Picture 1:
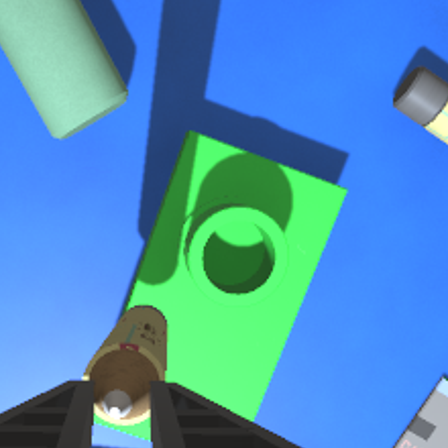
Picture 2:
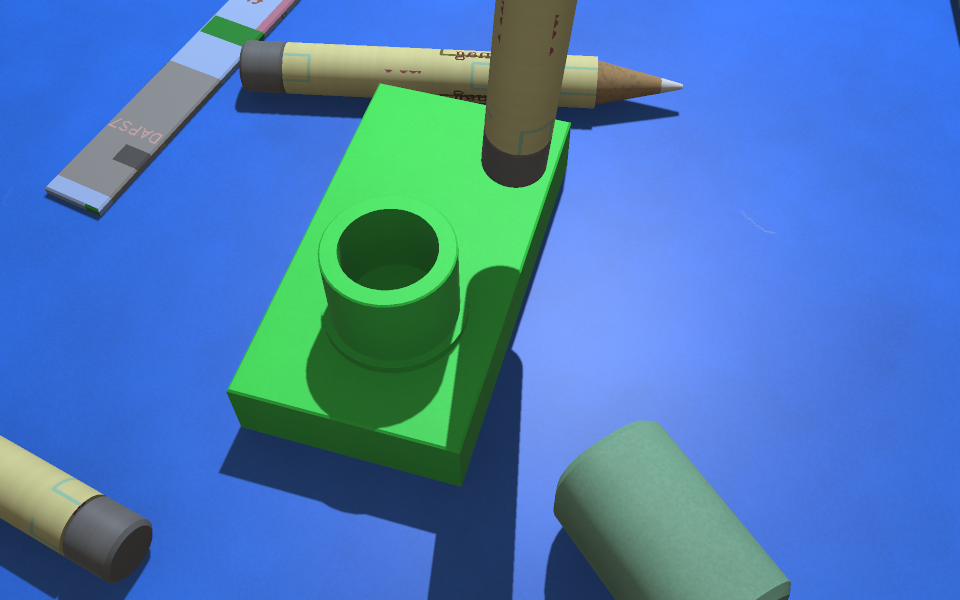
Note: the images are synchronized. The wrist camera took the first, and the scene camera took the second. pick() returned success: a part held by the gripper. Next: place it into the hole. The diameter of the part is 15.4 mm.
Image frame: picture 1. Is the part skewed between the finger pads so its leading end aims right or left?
right
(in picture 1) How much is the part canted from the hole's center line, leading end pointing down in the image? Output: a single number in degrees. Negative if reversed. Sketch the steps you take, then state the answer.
Leading end at [143, 328]
50 mm back along its center line: [136, 347]
If it were straight, that would be at [147, 366]
The difference has a component of 19.3 px up in the image
At about 3.85 px/mm, that's 19.3 / 3.85 = 5.0 mm
Its back end leans asin(5.0 / 50) = 6° that way, so its leading end points down in the image
So: 6
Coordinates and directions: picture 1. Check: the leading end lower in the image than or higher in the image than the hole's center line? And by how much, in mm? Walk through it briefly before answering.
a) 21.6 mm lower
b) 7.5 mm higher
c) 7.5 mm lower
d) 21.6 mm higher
Leading end at [143, 328], hole at [238, 258]
Gap along the axis ≈ 2.3 mm
Pushed straight in, it lands at [143, 327]
Its miss has a component of 68.6 px down in the image
Scale that way ≈ 3.18 px/mm
Offset = 68.6 / 3.18 = 21.6 mm
So: a
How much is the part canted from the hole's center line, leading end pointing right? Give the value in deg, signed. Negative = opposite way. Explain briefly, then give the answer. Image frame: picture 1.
Leading end at [143, 328]
50 mm back along its center line: [136, 347]
If it were straight, that would be at [147, 366]
The difference has a component of 10.8 px left
At about 3.95 px/mm, that's 10.8 / 3.95 = 2.7 mm
Its back end leans asin(2.7 / 50) = 3° that way, so its leading end points right
So: 3
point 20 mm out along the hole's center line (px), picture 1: [248, 265]
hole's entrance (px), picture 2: [387, 248]
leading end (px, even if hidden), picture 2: [513, 163]
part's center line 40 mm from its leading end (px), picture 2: [530, 42]
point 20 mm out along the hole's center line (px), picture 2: [380, 189]
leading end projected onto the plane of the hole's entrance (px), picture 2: [513, 169]
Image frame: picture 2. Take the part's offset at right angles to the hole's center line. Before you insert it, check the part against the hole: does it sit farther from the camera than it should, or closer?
Farther
